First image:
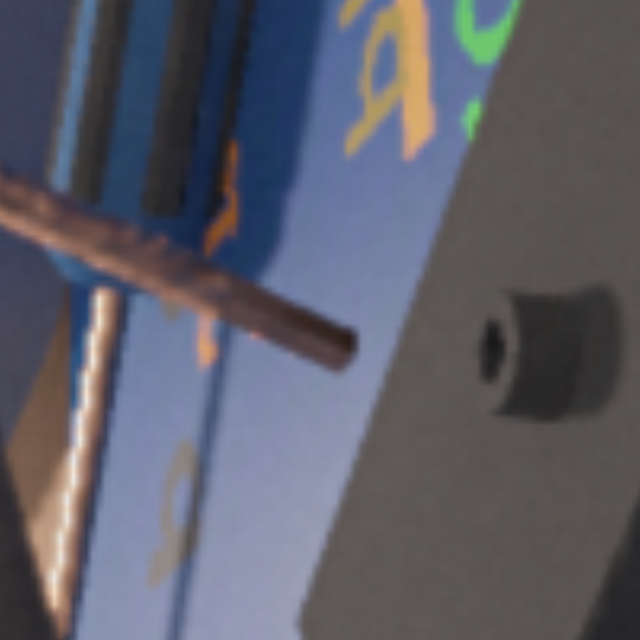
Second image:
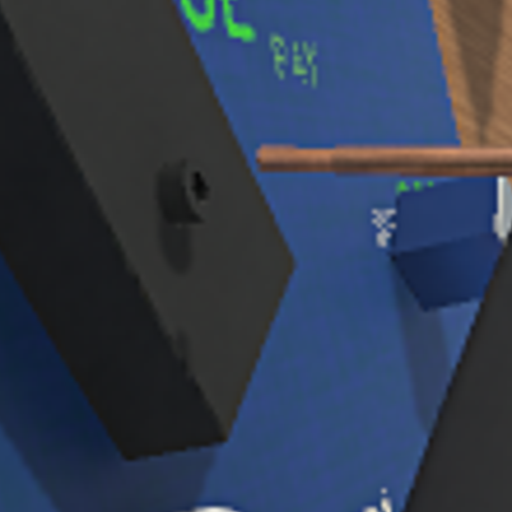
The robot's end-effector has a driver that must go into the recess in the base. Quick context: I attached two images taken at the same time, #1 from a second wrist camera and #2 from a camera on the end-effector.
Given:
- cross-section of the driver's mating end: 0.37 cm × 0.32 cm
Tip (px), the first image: (346, 352)
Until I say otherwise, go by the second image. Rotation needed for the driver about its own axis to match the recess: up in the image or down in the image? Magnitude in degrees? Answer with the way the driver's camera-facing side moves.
Can't tell exactly from this view: somewhere between 10° up and 28° down. I'd look again from closer, or from another side.
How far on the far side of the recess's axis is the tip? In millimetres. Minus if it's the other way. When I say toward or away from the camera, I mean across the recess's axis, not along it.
-1
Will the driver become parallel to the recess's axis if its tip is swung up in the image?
No
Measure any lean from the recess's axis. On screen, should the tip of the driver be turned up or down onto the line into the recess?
down
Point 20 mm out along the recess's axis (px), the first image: (203, 316)
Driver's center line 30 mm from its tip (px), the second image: (492, 161)
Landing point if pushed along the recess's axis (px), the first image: (483, 369)
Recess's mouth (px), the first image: (491, 351)
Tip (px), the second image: (259, 160)
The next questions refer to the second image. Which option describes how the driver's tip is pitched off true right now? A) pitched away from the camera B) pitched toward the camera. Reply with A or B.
B
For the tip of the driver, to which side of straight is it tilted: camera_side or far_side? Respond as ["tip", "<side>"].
["tip", "camera_side"]
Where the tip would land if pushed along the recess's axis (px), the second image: (195, 177)
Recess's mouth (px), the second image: (200, 188)
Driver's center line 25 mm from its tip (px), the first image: (25, 203)
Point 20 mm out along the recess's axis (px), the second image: (337, 152)
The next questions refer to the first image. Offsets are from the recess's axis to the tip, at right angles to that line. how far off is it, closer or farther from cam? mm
farther, 1 mm
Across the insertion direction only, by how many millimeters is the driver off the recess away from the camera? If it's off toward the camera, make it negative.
+1 mm
